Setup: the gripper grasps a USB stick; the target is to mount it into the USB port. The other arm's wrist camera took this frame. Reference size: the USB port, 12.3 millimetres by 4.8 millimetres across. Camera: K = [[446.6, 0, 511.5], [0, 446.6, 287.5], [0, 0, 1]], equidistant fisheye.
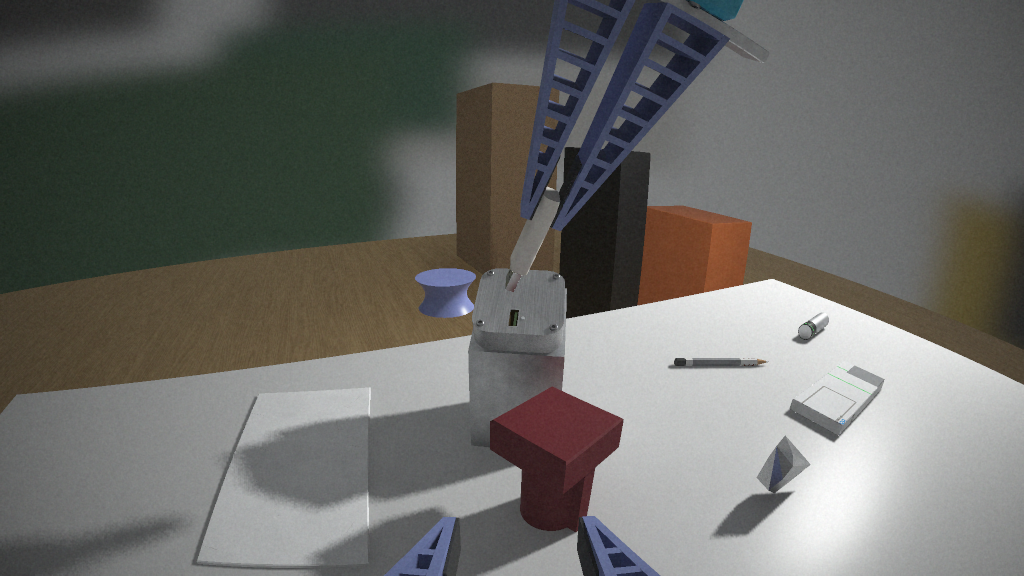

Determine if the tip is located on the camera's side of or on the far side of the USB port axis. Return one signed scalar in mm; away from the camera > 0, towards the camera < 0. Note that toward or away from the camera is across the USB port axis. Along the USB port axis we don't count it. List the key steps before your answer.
Tip at x=509, y=284, USB port at x=513, y=317
Gap along the axis ≈ 28.3 mm
Pushed straight in, it lands at x=511, y=321
Its miss has a component of 4.0 px towards the camera
Scale that way ≈ 1.34 px/mm
Offset = 4.0 / 1.34 = 3.0 mm
Answer: -3.0
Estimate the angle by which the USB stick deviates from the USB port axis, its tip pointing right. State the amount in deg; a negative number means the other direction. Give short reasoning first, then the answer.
Tip at x=509, y=284
50 mm back along its center line: x=549, y=199
If it were straight, that would be at x=506, y=200
The difference has a component of 43.9 px right
At about 2.26 px/mm, that's 43.9 / 2.26 = 19.4 mm
Its tail end leans asin(19.4 / 50) = 23° that way, so its tip points left
Answer: -23
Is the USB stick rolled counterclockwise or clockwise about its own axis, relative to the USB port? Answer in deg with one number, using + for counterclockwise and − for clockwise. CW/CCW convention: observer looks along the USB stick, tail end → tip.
+3
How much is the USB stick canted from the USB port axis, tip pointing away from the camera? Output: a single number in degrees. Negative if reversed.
-8
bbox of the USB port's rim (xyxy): [508, 309, 519, 326]
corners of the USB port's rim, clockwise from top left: x=510, y=309, x=519, y=310, x=516, y=326, x=508, y=325
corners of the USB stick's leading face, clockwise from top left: x=505, y=276, x=514, y=279, x=513, y=292, x=505, y=289
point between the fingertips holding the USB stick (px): x=540, y=217
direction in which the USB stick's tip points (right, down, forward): [-0.36, 0.76, 0.54]
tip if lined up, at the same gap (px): x=512, y=280
